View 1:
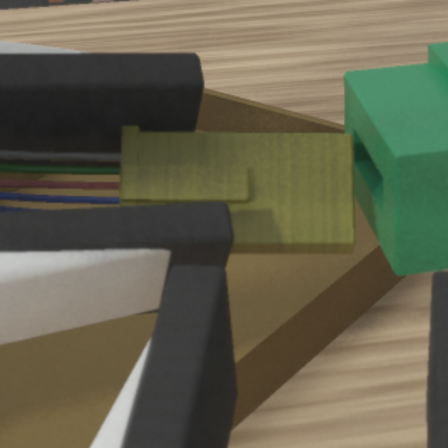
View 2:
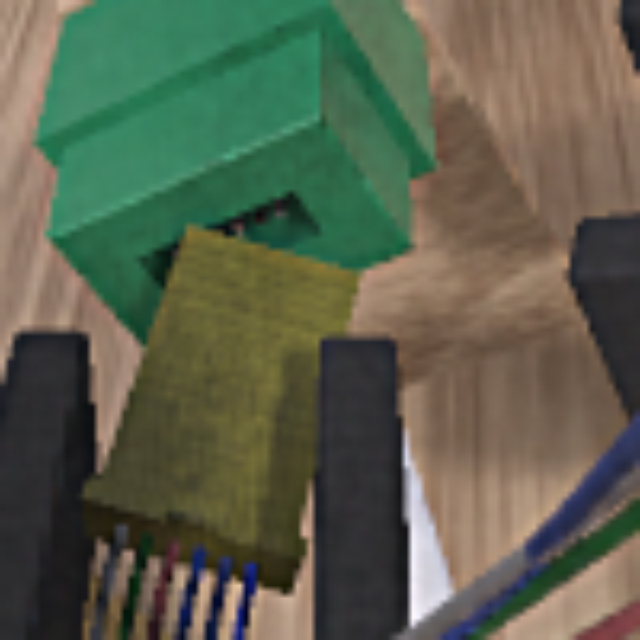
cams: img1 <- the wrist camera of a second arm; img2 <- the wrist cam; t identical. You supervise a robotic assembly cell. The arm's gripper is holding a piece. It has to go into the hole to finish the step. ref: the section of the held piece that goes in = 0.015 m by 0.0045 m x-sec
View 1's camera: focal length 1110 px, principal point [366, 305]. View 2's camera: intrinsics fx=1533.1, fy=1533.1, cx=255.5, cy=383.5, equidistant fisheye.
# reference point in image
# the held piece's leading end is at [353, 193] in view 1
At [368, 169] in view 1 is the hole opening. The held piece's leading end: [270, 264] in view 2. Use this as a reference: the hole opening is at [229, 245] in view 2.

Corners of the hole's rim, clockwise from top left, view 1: [353, 127], [383, 178], [383, 215], [353, 161]
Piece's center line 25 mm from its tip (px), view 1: [158, 193]
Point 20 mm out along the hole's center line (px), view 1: [217, 187]
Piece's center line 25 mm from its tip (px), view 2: [202, 498]
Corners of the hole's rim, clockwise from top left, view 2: [135, 258], [293, 190], [324, 233], [168, 297]
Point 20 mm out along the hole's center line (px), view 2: [217, 417]
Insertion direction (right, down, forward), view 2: [0.03, -0.72, 0.69]
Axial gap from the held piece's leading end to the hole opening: 2.9 mm
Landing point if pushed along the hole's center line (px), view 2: [271, 242]
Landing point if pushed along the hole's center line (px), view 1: [374, 191]
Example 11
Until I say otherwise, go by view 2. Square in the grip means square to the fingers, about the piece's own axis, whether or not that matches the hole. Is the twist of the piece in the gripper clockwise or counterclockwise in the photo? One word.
clockwise
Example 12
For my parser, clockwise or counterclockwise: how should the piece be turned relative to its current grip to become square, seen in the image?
counterclockwise
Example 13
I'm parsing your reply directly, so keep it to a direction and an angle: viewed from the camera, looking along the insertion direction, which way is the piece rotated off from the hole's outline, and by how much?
clockwise 41°
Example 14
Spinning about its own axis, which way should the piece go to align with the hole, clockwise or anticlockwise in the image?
It should go anticlockwise.
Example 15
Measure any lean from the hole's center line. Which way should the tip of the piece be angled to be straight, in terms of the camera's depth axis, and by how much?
Away from the camera, 4°
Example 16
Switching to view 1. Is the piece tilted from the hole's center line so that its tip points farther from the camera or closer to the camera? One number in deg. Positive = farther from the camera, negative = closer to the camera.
-8
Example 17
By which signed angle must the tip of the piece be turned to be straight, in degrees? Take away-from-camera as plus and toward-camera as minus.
+8°
